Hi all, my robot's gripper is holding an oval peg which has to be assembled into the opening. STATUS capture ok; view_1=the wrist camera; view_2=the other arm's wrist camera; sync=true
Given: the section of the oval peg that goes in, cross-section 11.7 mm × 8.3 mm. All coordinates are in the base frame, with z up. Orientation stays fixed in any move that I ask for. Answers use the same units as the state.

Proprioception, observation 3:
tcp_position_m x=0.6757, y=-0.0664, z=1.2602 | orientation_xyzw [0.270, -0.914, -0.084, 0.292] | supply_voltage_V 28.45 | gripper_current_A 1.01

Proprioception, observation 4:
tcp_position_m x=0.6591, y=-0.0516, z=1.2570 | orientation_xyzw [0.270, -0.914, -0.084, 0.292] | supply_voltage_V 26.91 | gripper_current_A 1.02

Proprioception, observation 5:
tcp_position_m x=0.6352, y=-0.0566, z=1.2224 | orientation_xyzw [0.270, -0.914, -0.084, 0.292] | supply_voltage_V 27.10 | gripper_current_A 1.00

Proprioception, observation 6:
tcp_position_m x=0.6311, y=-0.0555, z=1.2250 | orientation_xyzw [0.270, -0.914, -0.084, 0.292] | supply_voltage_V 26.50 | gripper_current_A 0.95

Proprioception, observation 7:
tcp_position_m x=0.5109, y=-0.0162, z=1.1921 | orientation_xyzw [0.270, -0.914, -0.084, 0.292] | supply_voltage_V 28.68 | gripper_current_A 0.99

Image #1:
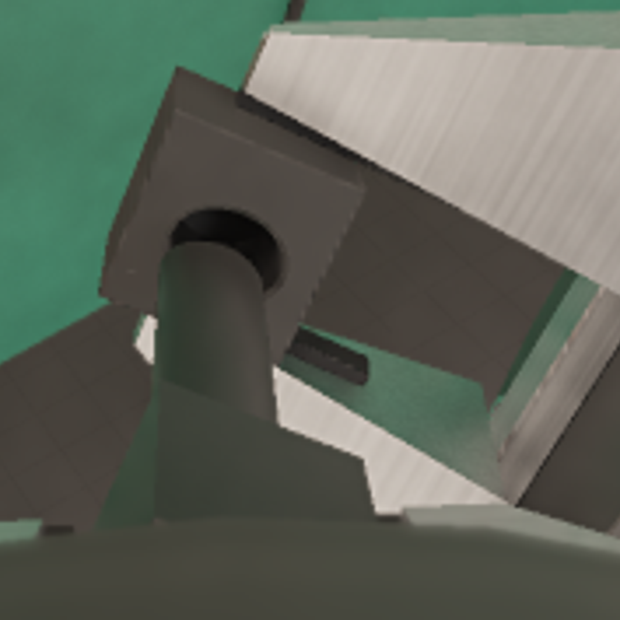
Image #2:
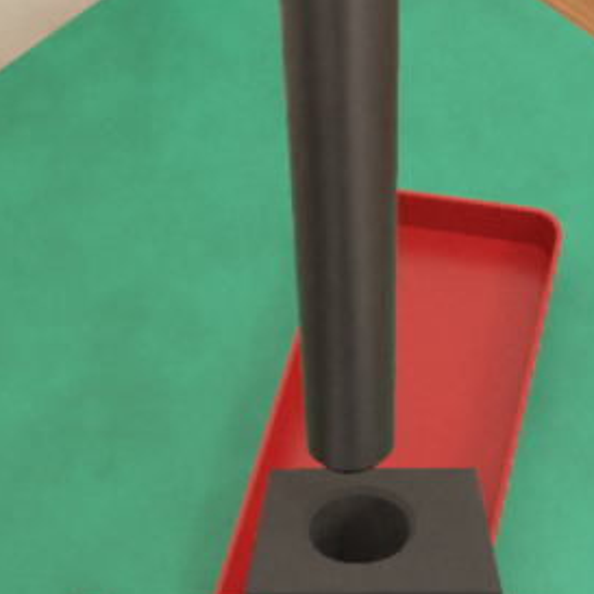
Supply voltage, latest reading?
28.68 V
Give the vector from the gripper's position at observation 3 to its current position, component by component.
x=-0.1648, y=0.0502, z=-0.0681
